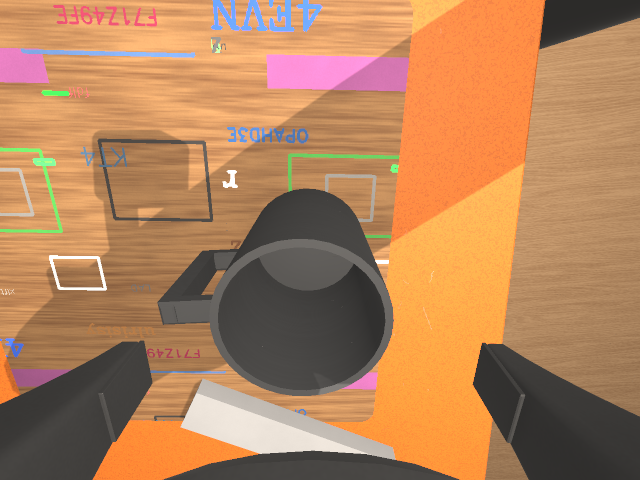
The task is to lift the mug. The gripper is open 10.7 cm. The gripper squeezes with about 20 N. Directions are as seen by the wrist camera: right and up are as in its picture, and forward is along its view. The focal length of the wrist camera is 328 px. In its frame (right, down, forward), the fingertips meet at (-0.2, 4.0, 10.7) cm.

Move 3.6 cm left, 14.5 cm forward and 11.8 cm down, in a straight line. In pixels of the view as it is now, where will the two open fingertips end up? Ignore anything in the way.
(201, 445) and (340, 445)

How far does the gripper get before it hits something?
All the way

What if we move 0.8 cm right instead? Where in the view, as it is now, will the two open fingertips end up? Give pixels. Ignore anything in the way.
(174, 361) and (501, 363)

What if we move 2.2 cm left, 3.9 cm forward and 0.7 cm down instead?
(145, 345) and (386, 346)
